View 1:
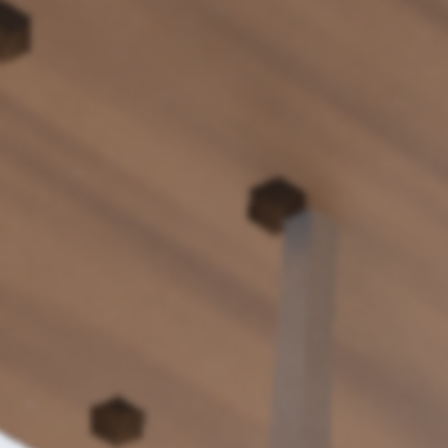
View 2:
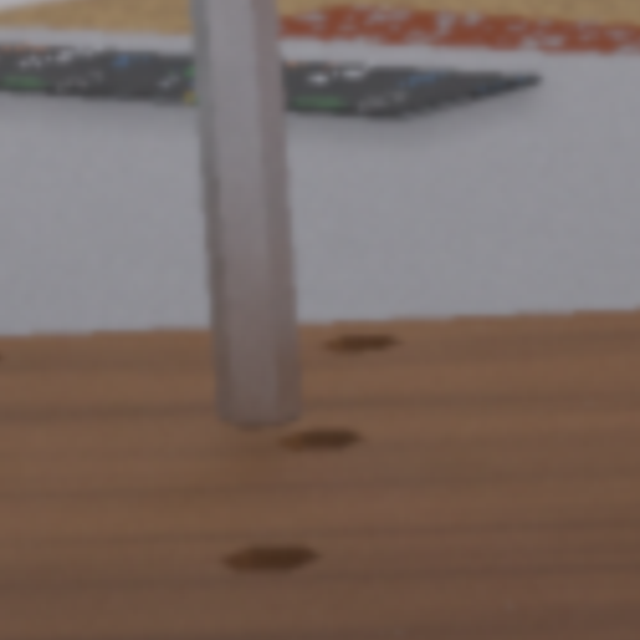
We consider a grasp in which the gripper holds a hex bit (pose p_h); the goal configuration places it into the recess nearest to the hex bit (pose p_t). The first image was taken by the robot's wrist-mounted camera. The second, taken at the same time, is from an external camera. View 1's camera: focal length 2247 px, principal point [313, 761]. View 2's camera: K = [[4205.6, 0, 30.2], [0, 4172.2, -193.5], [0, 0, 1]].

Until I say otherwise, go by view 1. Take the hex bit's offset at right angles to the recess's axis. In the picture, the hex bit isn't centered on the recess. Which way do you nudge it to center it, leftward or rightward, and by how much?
Leftward, 3.2 mm
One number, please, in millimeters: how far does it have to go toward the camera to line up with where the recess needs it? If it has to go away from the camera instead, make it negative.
+2.0 mm
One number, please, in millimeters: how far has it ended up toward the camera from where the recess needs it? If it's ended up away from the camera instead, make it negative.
-2.0 mm
